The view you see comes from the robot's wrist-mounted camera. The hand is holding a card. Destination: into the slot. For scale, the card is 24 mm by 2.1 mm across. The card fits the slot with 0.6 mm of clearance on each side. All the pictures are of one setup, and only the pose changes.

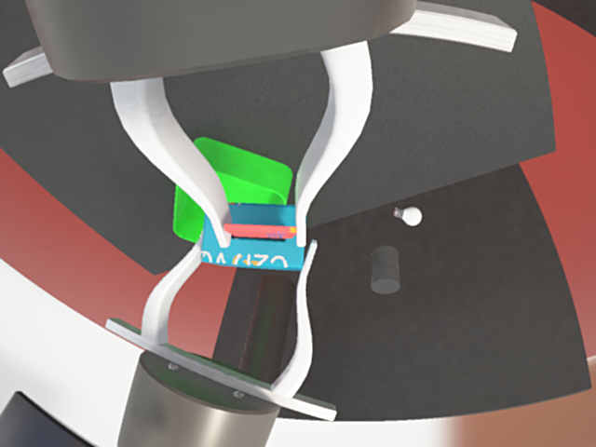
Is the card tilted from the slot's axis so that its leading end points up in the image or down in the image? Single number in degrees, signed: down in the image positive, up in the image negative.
-4
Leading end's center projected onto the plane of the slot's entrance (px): (264, 235)

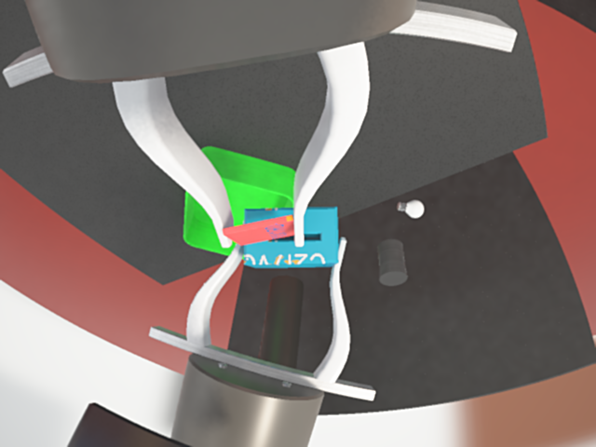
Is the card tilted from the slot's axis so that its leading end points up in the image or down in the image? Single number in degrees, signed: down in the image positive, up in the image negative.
0
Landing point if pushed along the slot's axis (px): (272, 242)

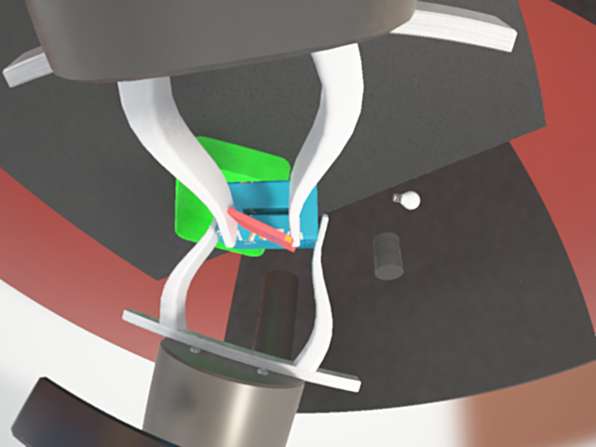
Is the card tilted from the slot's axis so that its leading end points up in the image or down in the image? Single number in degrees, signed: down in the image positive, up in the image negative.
0
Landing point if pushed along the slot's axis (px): (270, 239)

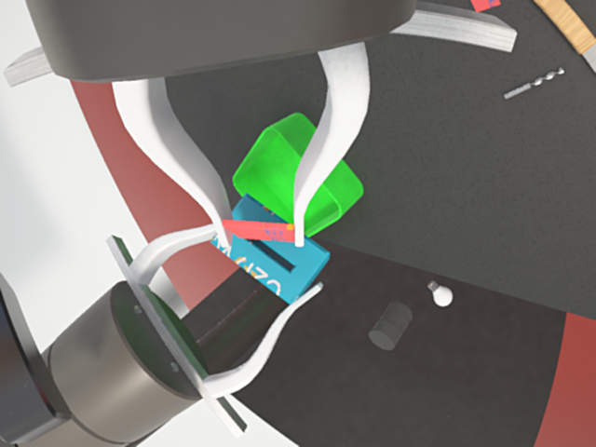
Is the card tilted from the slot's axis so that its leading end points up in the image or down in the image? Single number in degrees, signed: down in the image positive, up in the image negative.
0
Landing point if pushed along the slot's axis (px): (268, 238)

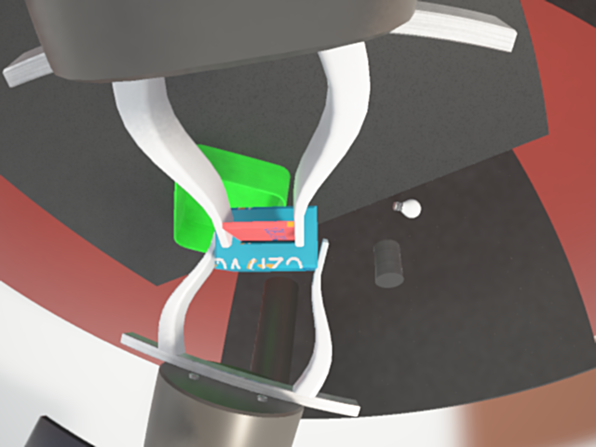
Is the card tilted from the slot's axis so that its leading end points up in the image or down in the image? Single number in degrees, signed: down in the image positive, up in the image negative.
0
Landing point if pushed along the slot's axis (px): (269, 238)

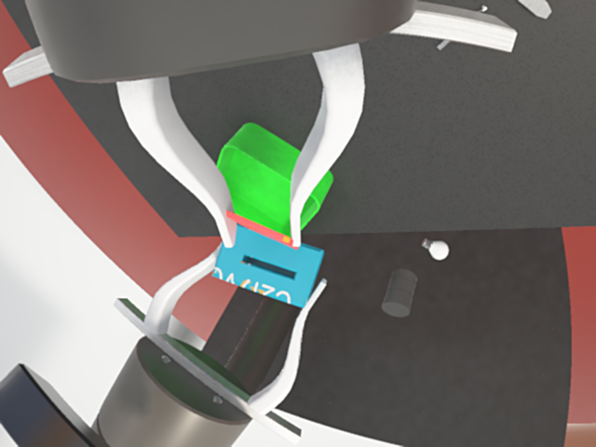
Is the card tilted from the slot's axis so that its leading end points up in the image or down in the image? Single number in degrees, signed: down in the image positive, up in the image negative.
0
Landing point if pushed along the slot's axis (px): (275, 238)
